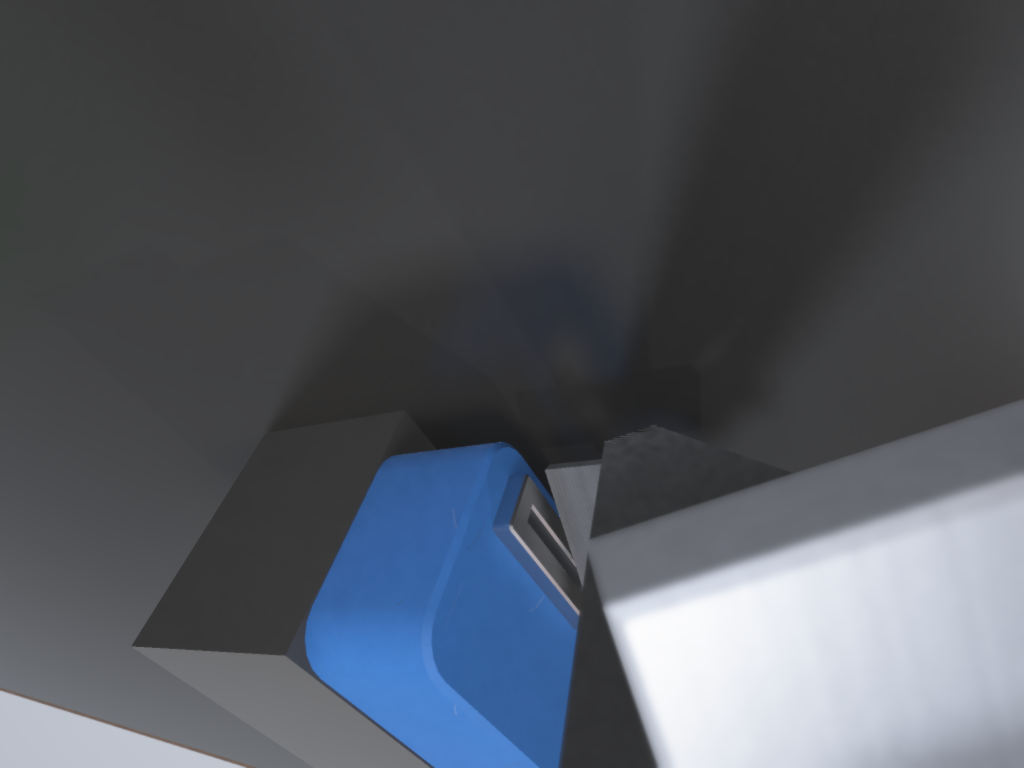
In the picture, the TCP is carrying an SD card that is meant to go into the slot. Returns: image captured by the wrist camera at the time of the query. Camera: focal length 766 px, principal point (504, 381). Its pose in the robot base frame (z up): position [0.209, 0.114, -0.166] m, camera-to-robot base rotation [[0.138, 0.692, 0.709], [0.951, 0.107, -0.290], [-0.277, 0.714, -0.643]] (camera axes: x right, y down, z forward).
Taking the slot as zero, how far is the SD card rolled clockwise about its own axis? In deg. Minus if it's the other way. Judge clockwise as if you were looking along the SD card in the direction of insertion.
26
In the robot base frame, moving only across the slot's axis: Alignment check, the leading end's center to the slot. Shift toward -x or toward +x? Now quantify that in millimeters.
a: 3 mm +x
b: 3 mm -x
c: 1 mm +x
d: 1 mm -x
a
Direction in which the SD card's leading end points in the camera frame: [-0.84, 0.15, 0.52]
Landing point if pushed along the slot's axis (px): (559, 528)
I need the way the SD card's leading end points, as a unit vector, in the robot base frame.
[0.36, -0.93, 0.00]
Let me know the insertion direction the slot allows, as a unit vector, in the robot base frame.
[0.36, -0.93, 0.00]
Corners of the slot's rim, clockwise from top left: (533, 507), (591, 585), (588, 598), (529, 521)
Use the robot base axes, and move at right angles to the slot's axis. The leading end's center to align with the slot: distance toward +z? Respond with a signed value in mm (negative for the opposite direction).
3
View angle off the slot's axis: 61°
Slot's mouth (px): (562, 555)
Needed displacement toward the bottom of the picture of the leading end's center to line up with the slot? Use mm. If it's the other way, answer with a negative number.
5
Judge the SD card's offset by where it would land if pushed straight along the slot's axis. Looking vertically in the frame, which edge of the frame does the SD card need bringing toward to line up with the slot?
The bottom edge
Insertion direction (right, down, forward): [-0.84, 0.15, 0.52]
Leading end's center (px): (566, 528)
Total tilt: 0°
